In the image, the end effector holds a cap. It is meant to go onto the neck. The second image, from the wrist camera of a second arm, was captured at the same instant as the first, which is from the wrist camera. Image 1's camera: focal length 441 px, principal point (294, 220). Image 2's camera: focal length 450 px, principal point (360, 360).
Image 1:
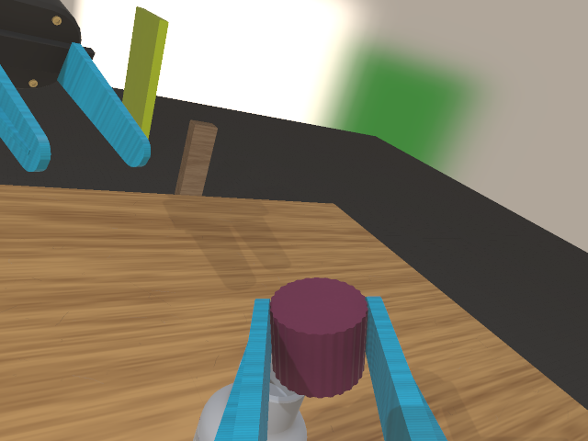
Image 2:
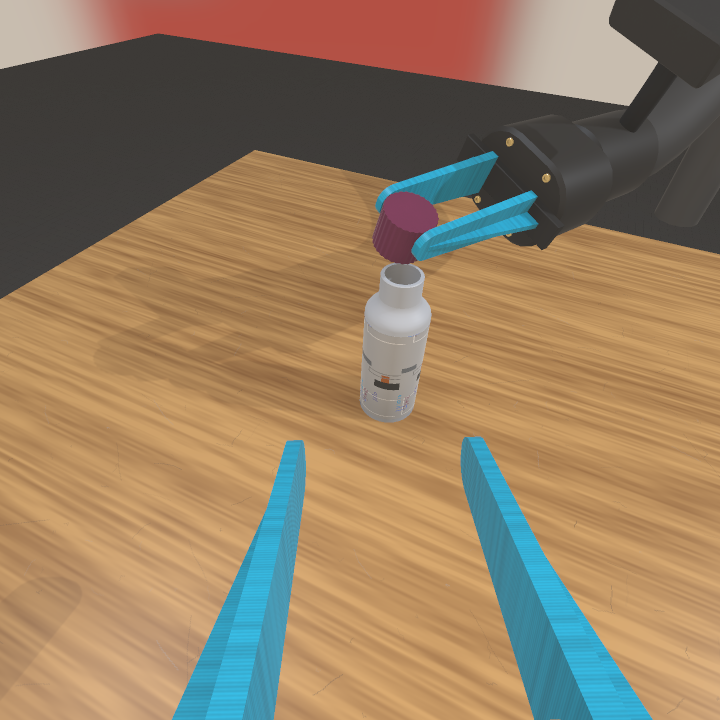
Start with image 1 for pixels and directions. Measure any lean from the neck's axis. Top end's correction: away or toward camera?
away
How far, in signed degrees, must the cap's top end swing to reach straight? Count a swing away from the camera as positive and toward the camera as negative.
+5°
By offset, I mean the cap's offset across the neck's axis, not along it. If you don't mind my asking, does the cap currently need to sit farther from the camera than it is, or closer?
farther
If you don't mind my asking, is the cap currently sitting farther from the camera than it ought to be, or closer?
closer
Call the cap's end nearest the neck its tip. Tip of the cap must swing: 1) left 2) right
1
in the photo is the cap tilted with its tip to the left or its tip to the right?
right
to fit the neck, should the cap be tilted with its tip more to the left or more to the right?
left
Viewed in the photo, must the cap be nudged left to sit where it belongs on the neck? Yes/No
Yes
